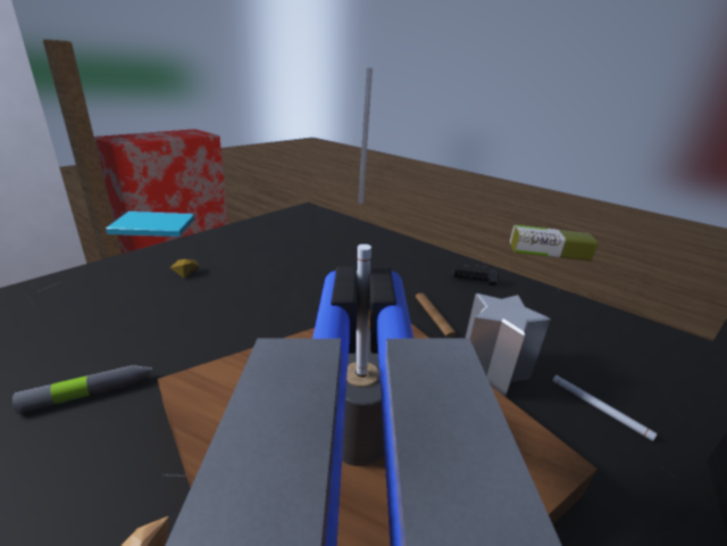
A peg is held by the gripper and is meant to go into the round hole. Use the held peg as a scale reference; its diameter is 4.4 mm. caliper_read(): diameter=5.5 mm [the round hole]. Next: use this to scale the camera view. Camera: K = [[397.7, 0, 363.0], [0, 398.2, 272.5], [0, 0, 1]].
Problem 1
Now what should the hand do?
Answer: Swing the peg's tail end 3 degrees right, pivoting on its tip. Move the peg 1 mm away from the camera. Then guide it straight in.
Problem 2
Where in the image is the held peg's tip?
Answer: (361, 371)
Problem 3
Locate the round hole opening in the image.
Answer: (362, 372)
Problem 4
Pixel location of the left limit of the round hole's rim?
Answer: (355, 371)
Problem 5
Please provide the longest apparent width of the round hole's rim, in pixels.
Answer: 13 px
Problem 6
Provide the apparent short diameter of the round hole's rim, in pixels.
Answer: 9 px
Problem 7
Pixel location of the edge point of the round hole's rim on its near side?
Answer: (361, 377)
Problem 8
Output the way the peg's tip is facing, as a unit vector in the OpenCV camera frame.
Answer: [-0.02, 0.88, 0.47]
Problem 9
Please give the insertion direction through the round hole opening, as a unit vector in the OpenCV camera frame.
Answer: [-0.07, 0.88, 0.47]
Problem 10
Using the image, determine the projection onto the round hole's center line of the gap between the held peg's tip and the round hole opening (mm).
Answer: 1 mm
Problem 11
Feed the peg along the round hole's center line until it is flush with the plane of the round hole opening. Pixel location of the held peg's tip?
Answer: (361, 373)
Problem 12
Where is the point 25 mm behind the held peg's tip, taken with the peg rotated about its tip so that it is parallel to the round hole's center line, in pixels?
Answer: (366, 319)
